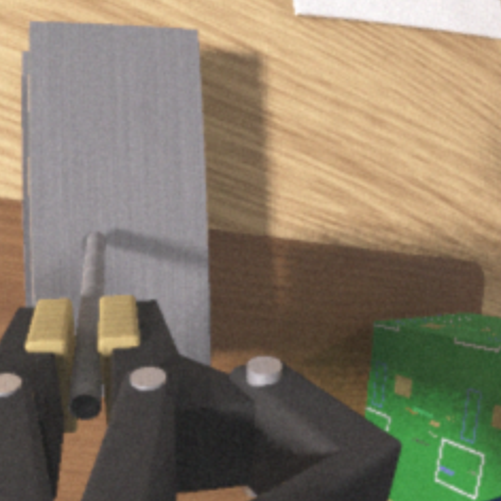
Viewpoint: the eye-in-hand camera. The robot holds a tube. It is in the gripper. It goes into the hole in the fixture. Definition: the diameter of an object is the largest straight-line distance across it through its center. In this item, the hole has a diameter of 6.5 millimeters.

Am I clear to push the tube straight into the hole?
No. Tilt the tube's rear end 12 degrees right and 18 degrees up in the image, pivoting on its tip. Move the tube 1.3 mm down in the image. Then slide it straight in.
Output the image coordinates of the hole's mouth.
[93, 244]
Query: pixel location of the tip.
[96, 240]
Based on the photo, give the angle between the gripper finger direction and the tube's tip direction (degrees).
0 degrees
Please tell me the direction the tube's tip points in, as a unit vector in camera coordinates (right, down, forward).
[-0.03, -0.22, 0.97]
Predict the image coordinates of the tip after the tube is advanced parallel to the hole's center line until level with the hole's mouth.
[92, 239]
